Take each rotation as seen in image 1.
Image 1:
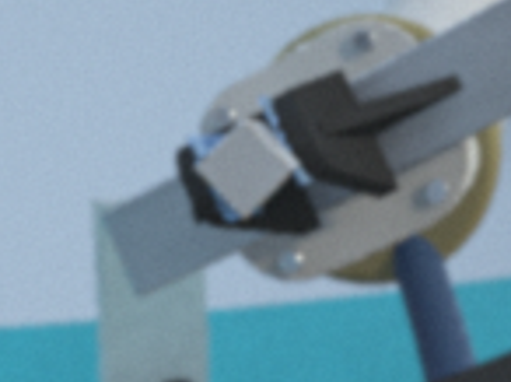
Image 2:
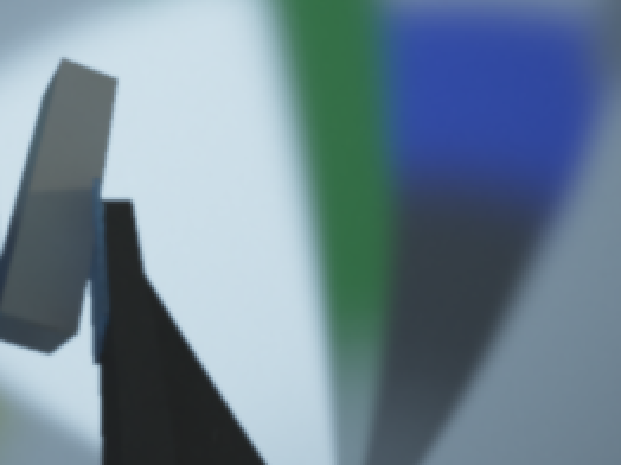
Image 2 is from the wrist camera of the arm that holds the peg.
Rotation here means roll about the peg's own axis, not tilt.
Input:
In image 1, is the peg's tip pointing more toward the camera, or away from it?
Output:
Toward
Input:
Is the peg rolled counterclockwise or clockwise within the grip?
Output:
Counterclockwise
